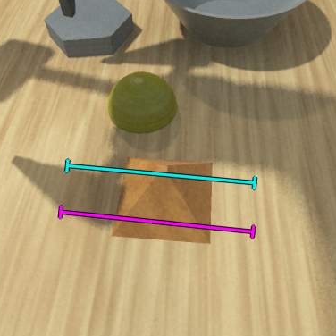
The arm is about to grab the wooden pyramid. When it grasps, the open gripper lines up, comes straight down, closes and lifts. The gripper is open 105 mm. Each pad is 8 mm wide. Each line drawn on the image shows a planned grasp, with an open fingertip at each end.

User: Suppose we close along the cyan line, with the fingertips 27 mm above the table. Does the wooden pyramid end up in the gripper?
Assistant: No
